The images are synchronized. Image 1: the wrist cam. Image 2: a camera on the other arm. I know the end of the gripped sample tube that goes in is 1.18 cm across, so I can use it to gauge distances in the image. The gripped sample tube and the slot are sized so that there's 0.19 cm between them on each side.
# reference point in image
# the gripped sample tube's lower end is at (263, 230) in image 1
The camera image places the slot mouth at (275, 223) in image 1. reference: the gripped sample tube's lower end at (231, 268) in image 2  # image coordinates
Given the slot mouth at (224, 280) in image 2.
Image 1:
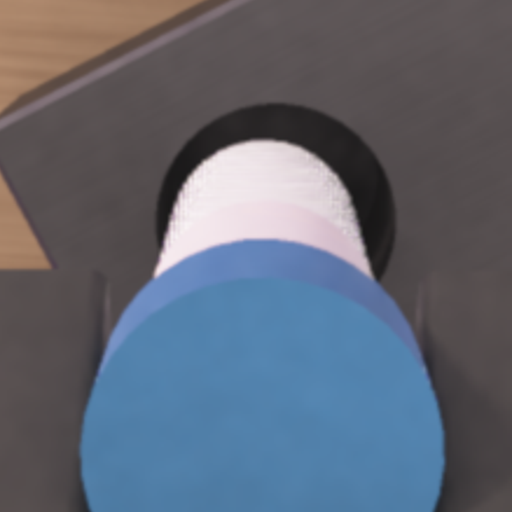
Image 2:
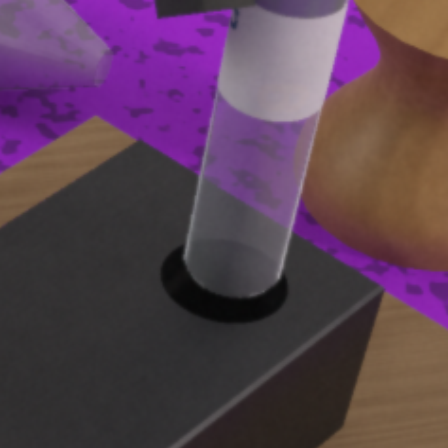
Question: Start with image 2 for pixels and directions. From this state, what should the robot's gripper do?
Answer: It's lined up and straight, so push it straight in.
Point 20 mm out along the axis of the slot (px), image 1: (277, 282)
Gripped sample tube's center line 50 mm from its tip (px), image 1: (262, 445)
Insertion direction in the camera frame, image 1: [-0.01, -0.19, 0.98]
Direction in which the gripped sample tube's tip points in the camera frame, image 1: [-0.01, -0.20, 0.98]
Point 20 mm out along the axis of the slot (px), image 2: (254, 142)
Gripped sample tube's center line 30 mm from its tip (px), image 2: (279, 51)
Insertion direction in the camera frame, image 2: [-0.09, 0.64, 0.76]
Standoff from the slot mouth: 2 mm
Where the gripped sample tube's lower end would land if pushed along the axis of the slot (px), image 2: (229, 278)
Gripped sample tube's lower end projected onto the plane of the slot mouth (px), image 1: (263, 226)
